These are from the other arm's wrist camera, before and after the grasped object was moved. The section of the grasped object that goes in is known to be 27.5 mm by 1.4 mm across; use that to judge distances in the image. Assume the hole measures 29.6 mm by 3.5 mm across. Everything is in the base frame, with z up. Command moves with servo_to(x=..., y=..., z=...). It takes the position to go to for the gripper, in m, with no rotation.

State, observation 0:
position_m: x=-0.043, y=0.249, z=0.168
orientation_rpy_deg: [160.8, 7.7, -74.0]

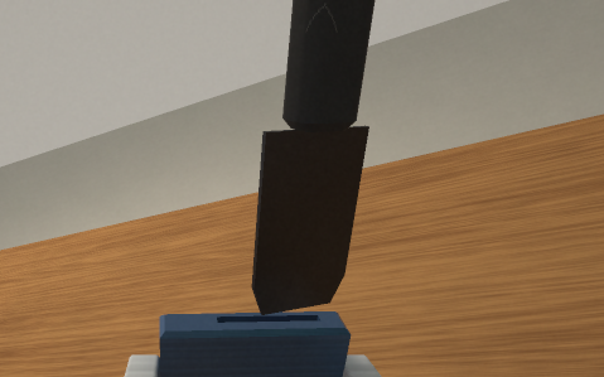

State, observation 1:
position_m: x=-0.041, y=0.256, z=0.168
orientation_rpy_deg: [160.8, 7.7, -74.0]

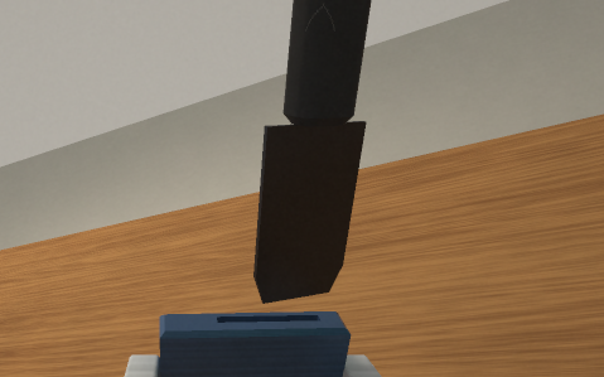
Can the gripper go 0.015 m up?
servo_to(x=-0.041, y=0.256, z=0.183)

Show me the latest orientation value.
[160.8, 7.7, -74.0]
